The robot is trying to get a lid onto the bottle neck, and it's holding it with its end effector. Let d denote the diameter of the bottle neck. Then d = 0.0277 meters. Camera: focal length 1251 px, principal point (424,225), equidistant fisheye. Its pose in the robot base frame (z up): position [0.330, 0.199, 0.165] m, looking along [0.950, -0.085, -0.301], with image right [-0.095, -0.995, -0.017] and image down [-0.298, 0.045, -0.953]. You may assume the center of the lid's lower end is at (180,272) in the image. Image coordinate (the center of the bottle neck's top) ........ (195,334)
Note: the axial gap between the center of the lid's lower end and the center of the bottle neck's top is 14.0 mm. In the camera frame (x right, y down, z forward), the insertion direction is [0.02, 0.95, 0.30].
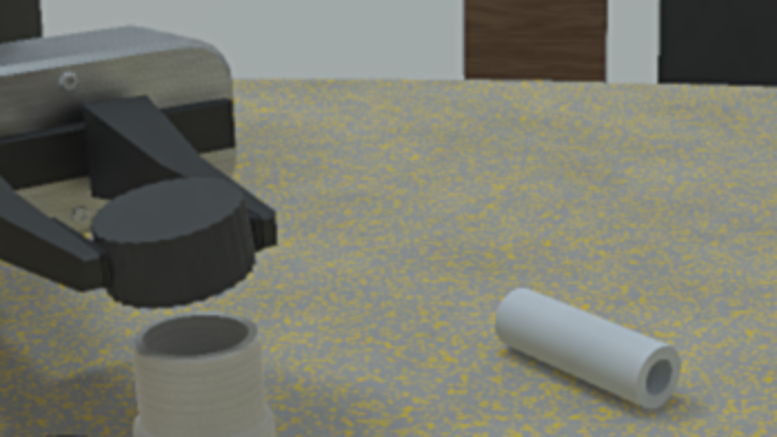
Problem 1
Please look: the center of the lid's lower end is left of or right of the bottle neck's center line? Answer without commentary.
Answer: left

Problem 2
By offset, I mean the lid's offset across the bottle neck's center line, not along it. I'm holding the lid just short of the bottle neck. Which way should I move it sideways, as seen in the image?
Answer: Right.

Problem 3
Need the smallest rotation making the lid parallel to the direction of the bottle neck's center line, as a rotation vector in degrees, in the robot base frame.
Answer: [7, 6, 0]

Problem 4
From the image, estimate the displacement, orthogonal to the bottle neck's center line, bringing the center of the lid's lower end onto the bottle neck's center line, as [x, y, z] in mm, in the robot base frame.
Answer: [-0.2, -2.0, 0.0]

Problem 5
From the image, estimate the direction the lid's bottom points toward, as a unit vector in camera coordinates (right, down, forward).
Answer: [0.12, 0.90, 0.41]

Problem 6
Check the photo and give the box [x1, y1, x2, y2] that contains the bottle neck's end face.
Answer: [133, 311, 257, 359]

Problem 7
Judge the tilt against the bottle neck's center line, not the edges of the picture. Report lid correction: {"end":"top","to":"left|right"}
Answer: {"end":"top","to":"right"}

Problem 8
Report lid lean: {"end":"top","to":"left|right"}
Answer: {"end":"top","to":"left"}

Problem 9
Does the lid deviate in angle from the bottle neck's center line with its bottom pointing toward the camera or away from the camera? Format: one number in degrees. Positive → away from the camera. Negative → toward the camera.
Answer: 5

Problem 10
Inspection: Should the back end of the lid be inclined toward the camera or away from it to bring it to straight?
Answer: The back end should be inclined 5° away from the camera.

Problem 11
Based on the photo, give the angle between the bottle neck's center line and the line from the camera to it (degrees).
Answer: 68°
